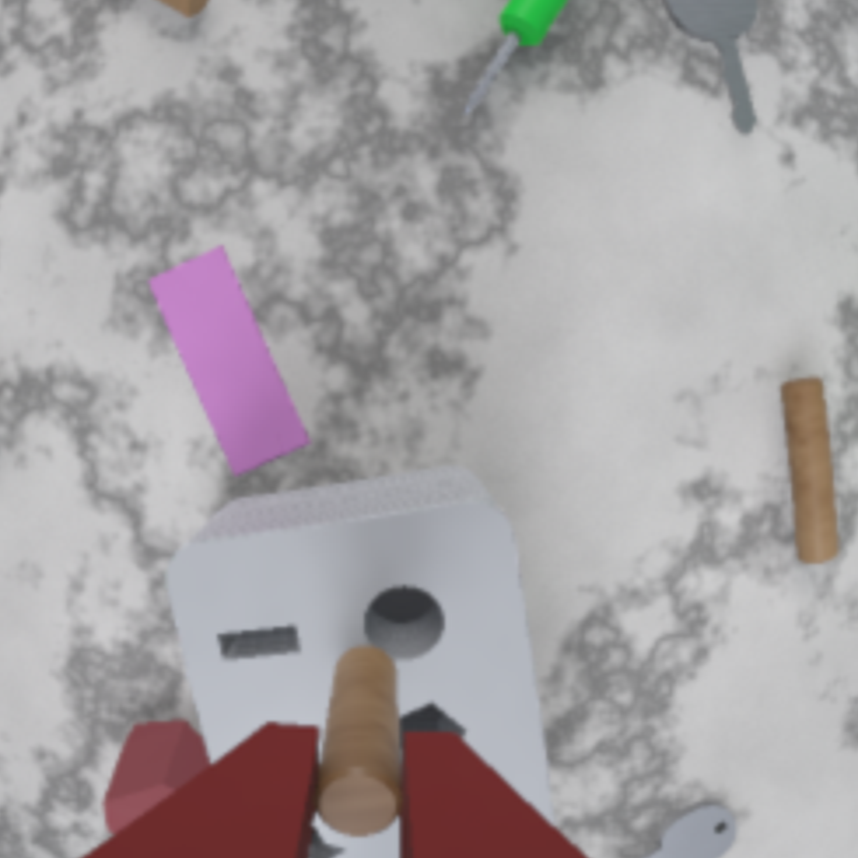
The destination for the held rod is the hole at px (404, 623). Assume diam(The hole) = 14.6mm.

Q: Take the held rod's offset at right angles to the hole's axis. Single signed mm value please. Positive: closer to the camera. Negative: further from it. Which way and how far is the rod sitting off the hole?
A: -8.9
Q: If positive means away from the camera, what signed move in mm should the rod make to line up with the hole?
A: -8.9 mm
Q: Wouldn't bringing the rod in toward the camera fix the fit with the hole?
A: Yes
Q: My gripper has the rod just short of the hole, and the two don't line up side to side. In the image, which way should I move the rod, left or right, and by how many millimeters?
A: Right, 6.9 mm
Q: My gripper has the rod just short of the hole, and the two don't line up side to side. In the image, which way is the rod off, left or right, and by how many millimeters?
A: Left, 6.9 mm
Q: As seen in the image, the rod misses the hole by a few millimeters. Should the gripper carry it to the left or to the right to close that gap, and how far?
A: To the right, 6.9 mm
